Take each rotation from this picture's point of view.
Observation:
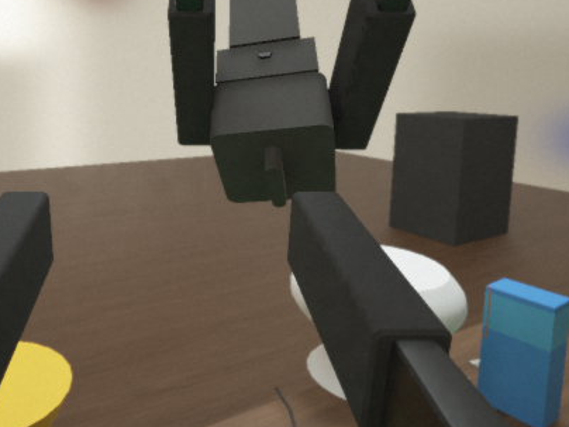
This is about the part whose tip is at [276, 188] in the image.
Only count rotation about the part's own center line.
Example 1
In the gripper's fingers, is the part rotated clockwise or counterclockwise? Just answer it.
Counterclockwise
